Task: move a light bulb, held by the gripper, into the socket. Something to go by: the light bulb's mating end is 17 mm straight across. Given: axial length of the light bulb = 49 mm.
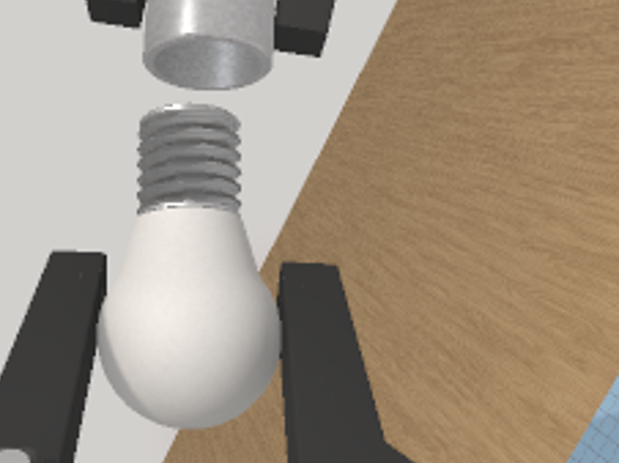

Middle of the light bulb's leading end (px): (189, 122)
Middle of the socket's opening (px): (207, 65)
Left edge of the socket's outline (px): (153, 63)
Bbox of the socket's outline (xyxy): [153, 40, 261, 87]
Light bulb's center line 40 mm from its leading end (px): (188, 367)
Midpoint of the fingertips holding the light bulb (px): (192, 280)
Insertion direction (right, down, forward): [0.06, -0.97, 0.24]
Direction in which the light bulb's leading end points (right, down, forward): [0.01, -0.97, 0.24]
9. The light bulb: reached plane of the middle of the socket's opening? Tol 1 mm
No
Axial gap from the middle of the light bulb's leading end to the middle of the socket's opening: 9.4 mm
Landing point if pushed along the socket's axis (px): (192, 69)
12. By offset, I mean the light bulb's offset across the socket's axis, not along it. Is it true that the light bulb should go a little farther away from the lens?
No
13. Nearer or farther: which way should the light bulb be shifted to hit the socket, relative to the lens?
Nearer
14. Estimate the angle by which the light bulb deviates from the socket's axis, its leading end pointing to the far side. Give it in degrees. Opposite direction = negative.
0
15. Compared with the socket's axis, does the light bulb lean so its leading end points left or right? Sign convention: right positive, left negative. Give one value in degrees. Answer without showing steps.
-3
